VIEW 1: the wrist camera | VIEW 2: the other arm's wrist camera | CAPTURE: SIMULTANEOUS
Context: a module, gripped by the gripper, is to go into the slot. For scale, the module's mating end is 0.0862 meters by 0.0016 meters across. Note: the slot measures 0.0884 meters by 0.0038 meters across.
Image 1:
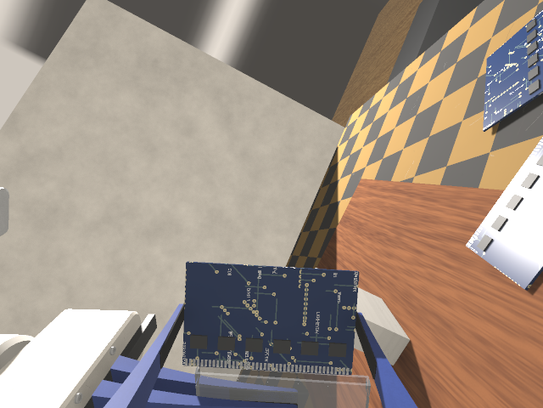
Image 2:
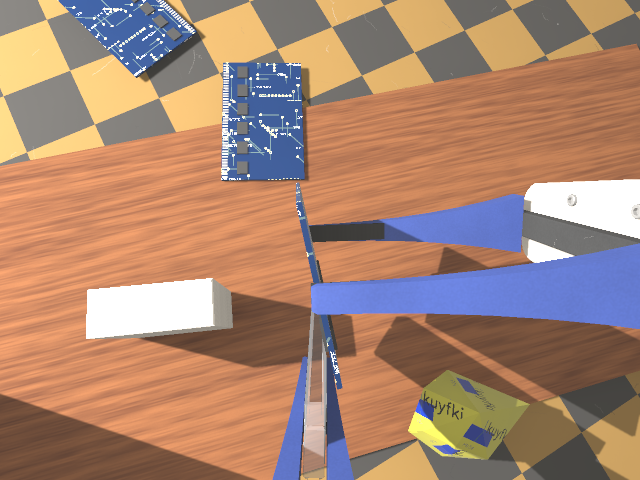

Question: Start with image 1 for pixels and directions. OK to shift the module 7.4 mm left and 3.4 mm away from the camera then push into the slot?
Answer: No. That move goes the wrong way. Tilt the module's tail end 2.9 degrees left and 13.3 degrees towards the camera, pivoting on its leading end. Roll it 3.9 degrees clockwise, as seen from its tail end. Move the module 7.4 mm right and 3.4 mm away from the camera. Then push it straight in.
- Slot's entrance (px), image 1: (281, 374)
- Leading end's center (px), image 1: (266, 369)
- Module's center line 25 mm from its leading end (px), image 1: (269, 322)
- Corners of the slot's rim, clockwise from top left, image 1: (199, 366), (366, 377), (367, 383), (197, 371)
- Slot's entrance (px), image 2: (317, 333)
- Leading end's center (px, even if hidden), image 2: (328, 327)
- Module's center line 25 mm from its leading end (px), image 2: (314, 265)
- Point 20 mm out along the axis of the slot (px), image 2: (319, 286)
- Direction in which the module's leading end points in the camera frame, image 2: [0.21, 0.96, 0.19]
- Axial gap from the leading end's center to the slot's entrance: 6.3 mm
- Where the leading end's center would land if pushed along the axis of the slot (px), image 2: (327, 342)
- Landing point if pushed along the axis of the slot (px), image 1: (266, 379)
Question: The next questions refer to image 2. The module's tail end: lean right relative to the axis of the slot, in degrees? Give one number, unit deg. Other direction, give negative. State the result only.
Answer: -13.5
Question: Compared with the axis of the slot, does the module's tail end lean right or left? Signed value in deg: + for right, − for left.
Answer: -13.5
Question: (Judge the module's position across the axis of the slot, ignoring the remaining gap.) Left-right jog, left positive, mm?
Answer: 4.1 mm
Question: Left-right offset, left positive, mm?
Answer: -4.1 mm
